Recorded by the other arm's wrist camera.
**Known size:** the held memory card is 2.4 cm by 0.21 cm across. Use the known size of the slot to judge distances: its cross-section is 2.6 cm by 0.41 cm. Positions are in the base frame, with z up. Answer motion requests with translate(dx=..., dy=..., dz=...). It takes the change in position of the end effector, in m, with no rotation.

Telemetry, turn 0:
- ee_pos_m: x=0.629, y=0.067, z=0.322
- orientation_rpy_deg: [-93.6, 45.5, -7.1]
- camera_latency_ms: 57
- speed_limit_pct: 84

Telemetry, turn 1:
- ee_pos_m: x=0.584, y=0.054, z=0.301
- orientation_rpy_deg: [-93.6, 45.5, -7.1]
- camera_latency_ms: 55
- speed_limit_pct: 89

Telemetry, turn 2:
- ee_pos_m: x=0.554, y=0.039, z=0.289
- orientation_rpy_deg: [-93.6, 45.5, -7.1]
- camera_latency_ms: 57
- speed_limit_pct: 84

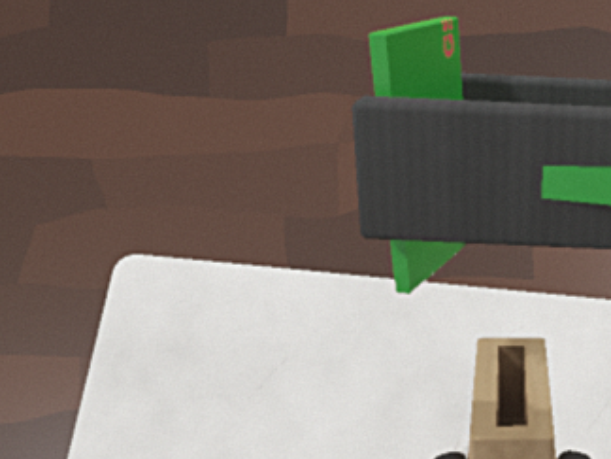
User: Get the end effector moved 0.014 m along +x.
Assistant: translate(dx=0.014, dy=0.000, dz=0.000)
